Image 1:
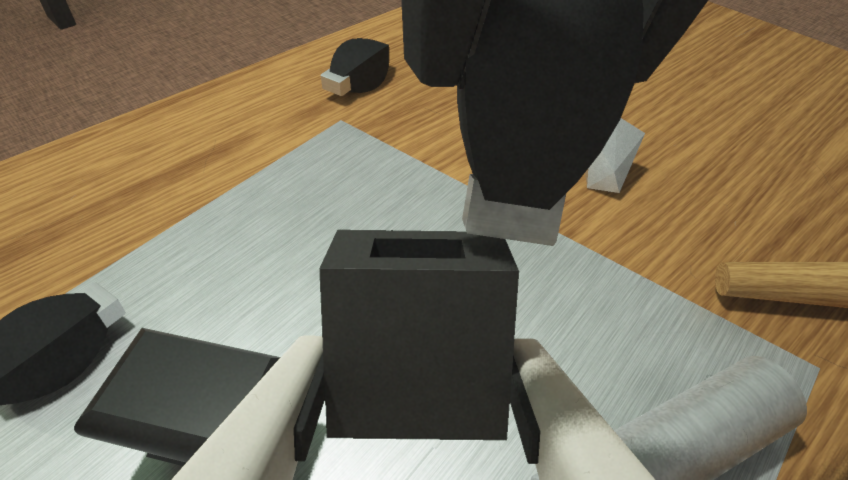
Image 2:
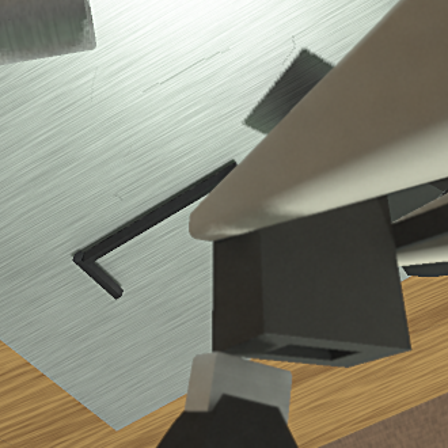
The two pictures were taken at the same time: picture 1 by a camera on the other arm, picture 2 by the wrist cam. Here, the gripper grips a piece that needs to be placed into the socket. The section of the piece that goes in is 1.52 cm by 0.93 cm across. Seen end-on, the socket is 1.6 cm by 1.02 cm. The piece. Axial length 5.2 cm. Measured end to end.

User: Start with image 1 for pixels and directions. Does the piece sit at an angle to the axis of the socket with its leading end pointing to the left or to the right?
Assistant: left
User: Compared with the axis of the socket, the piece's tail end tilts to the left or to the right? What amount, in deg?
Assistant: right, 7.2°
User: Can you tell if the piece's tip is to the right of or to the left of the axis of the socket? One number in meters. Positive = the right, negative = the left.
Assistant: 0.0152
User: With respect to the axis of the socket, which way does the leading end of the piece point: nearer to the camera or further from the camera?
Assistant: nearer
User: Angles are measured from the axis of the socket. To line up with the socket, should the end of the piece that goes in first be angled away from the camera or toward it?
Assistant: away
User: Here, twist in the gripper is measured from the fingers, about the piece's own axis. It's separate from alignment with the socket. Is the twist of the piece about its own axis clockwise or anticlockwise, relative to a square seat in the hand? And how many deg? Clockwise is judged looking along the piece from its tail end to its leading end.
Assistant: clockwise, 26.7°
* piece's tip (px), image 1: (506,234)
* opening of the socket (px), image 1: (417,247)
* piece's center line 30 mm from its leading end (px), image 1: (539,54)
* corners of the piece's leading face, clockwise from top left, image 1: (463,223), (542,235), (553,246), (467,233)
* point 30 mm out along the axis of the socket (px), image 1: (420,69)
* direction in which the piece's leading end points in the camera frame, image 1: [-0.15, 0.97, 0.21]
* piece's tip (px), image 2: (242,362)
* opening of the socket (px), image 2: (311,352)
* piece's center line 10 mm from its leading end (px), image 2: (234,427)
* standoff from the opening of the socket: 0.0029 m
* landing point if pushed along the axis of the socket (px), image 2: (242,345)
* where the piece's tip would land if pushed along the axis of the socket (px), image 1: (505,250)
